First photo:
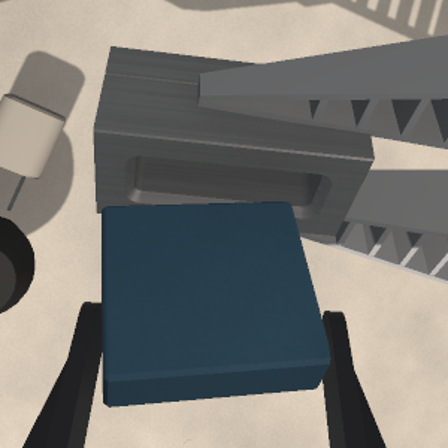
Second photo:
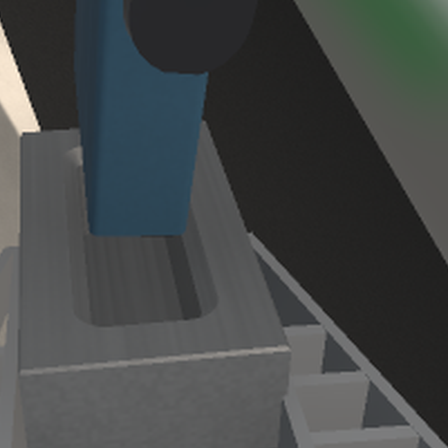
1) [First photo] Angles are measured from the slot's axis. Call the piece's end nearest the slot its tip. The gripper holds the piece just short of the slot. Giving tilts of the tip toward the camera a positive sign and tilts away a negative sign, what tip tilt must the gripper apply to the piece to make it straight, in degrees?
+4°
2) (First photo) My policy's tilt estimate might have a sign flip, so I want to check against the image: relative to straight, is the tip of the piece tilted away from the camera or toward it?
The tip is tilted away from the camera.
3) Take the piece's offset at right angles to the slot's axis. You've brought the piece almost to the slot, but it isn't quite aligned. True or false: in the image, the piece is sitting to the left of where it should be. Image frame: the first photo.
True
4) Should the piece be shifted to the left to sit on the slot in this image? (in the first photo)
No
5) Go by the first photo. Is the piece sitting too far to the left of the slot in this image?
Yes
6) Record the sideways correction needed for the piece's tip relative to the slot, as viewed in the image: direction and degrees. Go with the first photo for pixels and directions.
Right, 9°
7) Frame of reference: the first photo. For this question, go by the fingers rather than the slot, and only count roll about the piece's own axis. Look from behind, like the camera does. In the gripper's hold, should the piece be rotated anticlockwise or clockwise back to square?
It should be rotated anticlockwise by 6 degrees.
